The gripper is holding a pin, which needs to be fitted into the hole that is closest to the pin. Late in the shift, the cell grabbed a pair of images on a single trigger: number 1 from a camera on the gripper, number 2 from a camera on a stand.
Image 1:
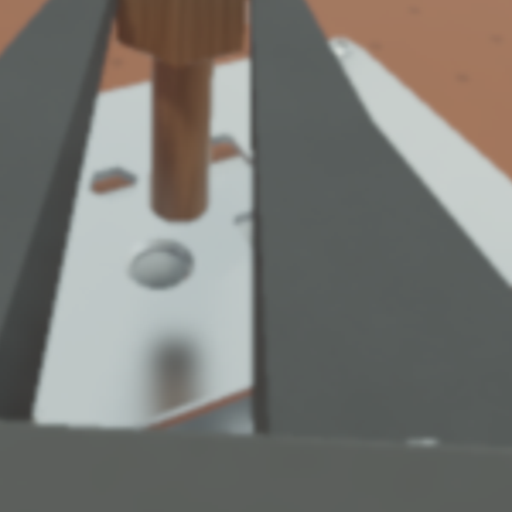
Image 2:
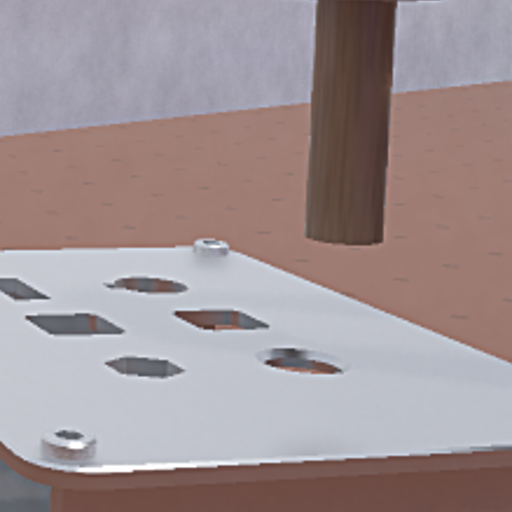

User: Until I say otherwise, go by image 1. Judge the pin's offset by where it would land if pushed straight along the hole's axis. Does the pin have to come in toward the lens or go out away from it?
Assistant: out
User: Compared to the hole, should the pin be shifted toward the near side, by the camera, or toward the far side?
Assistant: Toward the far side, 4.3 mm.
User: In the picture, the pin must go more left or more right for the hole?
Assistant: More left
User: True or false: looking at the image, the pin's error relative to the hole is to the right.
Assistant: True
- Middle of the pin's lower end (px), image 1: (179, 203)
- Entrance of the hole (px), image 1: (159, 263)
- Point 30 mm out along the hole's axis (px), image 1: (162, 113)
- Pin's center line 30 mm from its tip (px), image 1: (183, 39)
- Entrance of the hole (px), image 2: (303, 360)
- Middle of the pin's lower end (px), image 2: (343, 237)
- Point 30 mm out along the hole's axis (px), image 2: (319, 132)
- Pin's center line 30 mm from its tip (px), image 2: (356, 7)
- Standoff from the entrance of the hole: 16.0 mm
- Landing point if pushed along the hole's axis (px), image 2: (334, 357)
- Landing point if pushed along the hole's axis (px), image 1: (176, 282)
